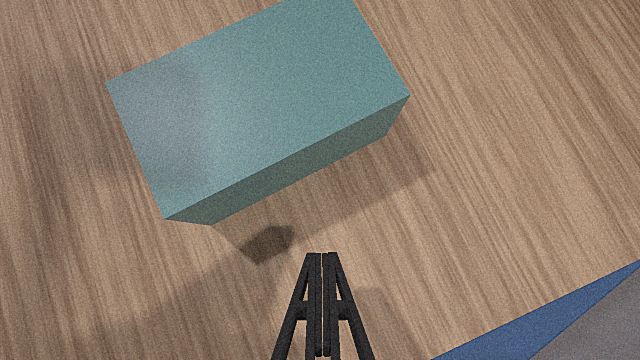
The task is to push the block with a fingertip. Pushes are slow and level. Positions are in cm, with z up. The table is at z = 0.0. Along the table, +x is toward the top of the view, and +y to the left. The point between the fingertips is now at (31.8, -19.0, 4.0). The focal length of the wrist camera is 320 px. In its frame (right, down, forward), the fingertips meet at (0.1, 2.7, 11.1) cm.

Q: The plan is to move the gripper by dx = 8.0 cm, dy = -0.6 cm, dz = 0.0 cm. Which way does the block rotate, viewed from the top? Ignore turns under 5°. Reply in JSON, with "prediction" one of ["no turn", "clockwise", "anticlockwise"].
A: {"prediction": "anticlockwise"}

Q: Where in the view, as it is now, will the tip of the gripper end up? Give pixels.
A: (336, 49)

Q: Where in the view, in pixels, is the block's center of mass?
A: (267, 113)

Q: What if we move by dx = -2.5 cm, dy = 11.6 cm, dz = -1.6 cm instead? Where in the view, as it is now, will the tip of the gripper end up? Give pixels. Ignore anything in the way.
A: (19, 322)

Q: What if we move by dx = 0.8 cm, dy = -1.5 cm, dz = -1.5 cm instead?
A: (360, 234)

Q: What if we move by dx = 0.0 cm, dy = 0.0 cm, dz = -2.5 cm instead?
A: (321, 253)

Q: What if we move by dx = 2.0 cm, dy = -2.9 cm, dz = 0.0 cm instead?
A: (402, 201)
